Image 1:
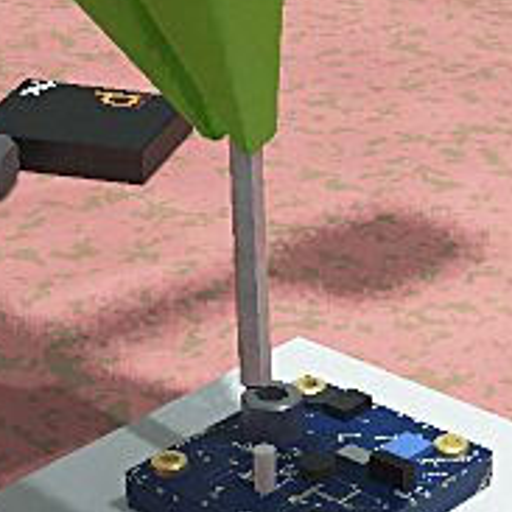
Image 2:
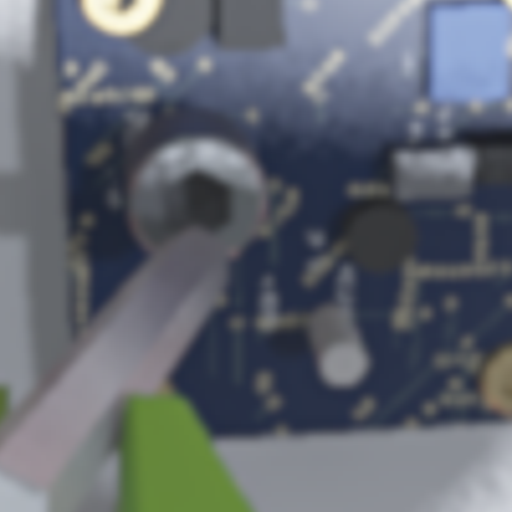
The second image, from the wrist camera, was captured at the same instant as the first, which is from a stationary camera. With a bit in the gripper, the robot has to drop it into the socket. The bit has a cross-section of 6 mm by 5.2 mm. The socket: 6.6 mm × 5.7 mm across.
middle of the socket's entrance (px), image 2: [197, 204]
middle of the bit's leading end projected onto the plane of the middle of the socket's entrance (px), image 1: [256, 400]
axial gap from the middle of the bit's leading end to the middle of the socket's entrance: 3 mm
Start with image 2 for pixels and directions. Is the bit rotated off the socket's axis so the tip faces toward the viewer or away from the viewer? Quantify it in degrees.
15° away
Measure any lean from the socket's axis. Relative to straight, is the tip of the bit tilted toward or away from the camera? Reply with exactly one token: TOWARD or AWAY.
AWAY
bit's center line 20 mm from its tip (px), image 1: [251, 276]
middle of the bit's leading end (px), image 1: [256, 385]
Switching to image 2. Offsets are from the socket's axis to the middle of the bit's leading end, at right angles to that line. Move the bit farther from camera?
No
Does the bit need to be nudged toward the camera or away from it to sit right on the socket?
Toward it
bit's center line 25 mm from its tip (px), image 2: [140, 333]
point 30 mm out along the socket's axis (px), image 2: [235, 372]
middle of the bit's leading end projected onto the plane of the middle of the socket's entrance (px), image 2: [193, 246]
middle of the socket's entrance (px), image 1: [271, 393]
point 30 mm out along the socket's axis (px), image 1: [268, 245]
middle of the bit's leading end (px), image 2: [196, 261]
